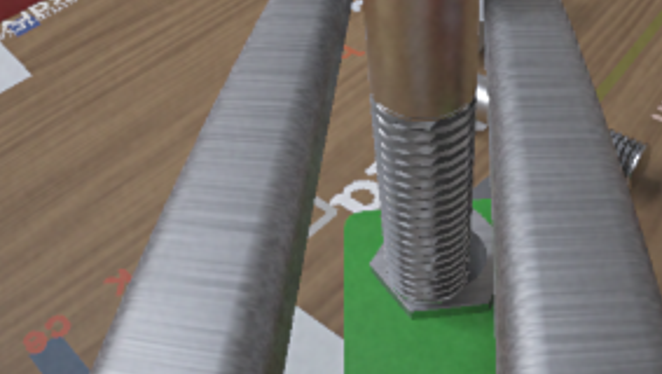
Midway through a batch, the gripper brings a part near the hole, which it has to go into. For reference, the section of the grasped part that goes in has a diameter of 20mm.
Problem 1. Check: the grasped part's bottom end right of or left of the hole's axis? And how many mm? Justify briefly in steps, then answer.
Bottom at [428, 271], hole at [443, 255]
Gap along the axis ≈ 0.9 mm
Pushed straight in, it lands at [428, 273]
Its miss has a component of 16.2 px left
Scale that way ≈ 4.14 px/mm
Offset = 16.2 / 4.14 = 3.9 mm
=> Left, 3.9 mm
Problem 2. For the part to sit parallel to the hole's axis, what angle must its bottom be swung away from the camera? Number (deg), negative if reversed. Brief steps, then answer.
If it were straight, the part would be seen about 37° from end-on
It's seen about 33° from end-on
Its rear end leans 37 - 33 = 4° toward the camera, so its bottom points away from the camera
=> -4
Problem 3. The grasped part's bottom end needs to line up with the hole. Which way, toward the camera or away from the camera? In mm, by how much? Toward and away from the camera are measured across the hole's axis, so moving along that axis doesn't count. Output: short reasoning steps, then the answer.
Bottom at [428, 271], hole at [443, 255]
Gap along the axis ≈ 0.9 mm
Pushed straight in, it lands at [428, 273]
Its miss has a component of 16.7 px toward the camera
Scale that way ≈ 3.18 px/mm
Offset = 16.7 / 3.18 = 5.3 mm
=> Away, 5.3 mm
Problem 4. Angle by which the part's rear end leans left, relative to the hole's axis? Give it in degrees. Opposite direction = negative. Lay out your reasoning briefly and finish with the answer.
Bottom at [428, 271]
50 mm back along its center line: [424, 129]
If it were straight, that would be at [412, 118]
The difference has a component of 11.0 px right
At about 5.2 px/mm, that's 11.0 / 5.2 = 2.1 mm
Its rear end leans asin(2.1 / 50) = 2° that way, so its bottom points left
=> -2
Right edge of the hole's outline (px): [486, 251]
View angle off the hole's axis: 38°
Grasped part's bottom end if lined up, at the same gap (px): [442, 253]
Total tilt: 4°
